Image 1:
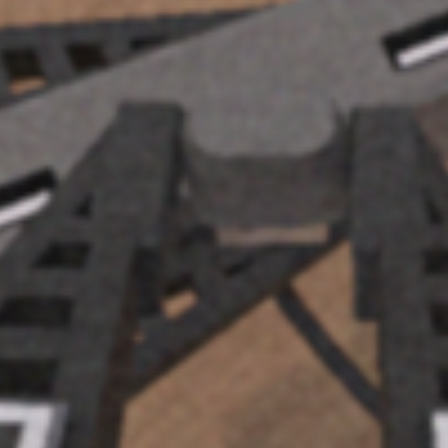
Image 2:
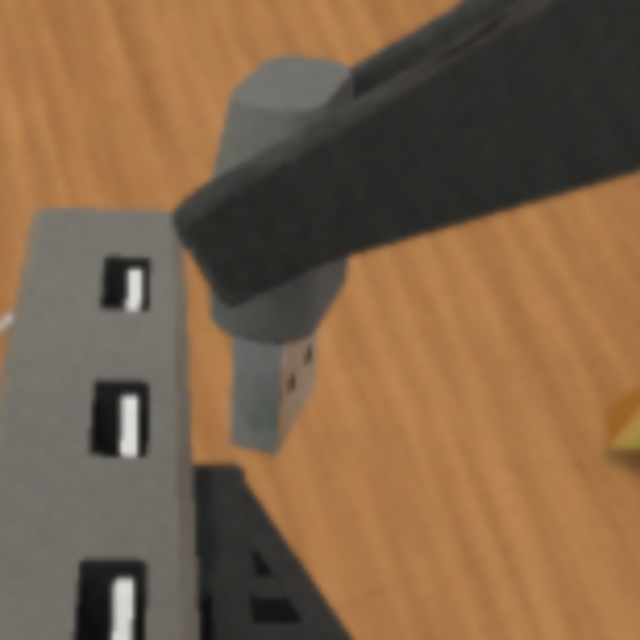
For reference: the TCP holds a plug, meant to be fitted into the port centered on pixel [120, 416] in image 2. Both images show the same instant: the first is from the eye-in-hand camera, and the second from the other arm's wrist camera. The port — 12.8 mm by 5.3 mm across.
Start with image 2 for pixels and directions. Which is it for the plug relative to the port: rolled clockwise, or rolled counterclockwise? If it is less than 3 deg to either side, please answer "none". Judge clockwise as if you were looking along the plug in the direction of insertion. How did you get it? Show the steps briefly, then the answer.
Across its leading end, its midline runs from [249, 412] to [297, 422]
Matched to the port, that would run from [248, 417] to [297, 417]
So it's rolled about 21° clockwise
Final answer: clockwise
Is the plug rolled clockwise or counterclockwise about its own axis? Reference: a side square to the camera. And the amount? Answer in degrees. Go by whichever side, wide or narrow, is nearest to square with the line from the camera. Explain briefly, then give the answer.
Across its leading end, its midline runs from [249, 412] to [297, 422]
Square to the camera, that would run from [248, 415] to [298, 418]
So it's rolled about 15° clockwise
Final answer: clockwise, 15 deg
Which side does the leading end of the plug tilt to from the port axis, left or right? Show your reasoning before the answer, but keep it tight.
Leading end at [273, 417]
30 mm back along its center line: [291, 97]
If it were straight, that would be at [304, 97]
The difference has a component of 13.4 px left
At about 12.72 px/mm, that's 13.4 / 12.72 = 1.1 mm
Its back end leans asin(1.1 / 30) = 2° that way, so its leading end points right
Final answer: right
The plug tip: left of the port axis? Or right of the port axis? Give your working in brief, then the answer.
Leading end at [273, 417], port at [120, 416]
Gap along the axis ≈ 0.4 mm
Pushed straight in, it lands at [272, 421]
Its miss has a component of 152.8 px right
Scale that way ≈ 10.97 px/mm
Offset = 152.8 / 10.97 = 13.9 mm
Final answer: right
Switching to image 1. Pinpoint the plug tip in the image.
[272, 224]
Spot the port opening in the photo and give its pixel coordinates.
[226, 118]
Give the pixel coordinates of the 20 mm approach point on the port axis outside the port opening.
[217, 50]
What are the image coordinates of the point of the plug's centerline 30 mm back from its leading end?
[263, 122]
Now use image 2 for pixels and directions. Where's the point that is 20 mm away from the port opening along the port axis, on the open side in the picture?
[124, 214]
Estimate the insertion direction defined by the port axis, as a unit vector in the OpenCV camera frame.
[-0.03, 0.84, 0.54]
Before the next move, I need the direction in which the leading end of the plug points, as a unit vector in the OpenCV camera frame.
[0.01, 0.84, 0.53]
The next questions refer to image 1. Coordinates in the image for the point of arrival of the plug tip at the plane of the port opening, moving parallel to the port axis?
[272, 225]
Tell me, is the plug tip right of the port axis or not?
yes
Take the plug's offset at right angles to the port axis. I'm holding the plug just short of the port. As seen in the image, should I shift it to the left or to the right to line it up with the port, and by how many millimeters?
To the left, 4.1 mm
